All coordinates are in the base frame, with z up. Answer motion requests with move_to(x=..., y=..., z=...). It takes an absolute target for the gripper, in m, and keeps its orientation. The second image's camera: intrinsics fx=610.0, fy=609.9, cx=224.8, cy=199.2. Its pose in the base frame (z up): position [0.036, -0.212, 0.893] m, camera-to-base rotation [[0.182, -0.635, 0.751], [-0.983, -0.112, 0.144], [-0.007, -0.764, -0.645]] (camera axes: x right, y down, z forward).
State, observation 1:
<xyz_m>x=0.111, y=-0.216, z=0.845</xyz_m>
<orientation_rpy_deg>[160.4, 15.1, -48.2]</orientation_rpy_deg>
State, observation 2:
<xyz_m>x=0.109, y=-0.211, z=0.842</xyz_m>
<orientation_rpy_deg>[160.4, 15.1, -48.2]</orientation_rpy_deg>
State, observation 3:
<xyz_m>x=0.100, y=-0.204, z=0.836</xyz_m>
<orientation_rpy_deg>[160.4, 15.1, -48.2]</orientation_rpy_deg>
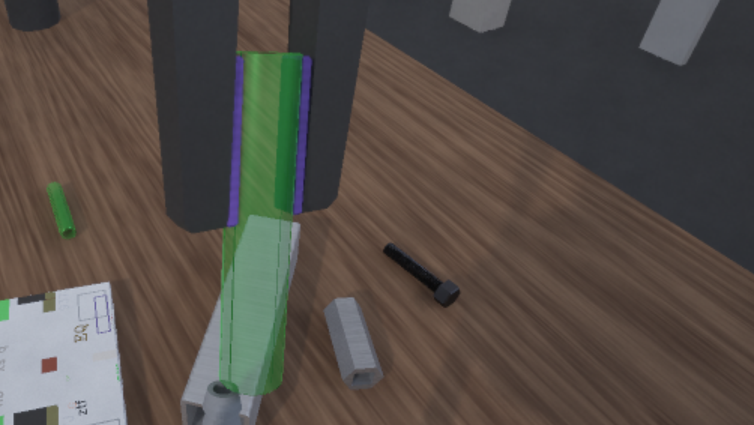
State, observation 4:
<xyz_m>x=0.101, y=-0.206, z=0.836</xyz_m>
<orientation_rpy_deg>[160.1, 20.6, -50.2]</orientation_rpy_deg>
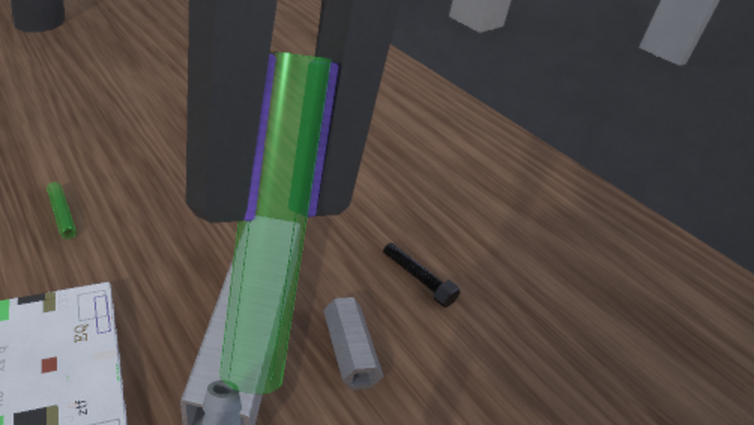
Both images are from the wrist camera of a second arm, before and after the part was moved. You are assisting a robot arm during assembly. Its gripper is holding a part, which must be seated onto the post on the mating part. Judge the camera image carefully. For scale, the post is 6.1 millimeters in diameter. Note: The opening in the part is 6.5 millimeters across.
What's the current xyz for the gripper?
x=0.101, y=-0.206, z=0.836
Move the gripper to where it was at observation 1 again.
move_to(x=0.111, y=-0.216, z=0.845)
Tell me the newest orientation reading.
[160.1, 20.6, -50.2]
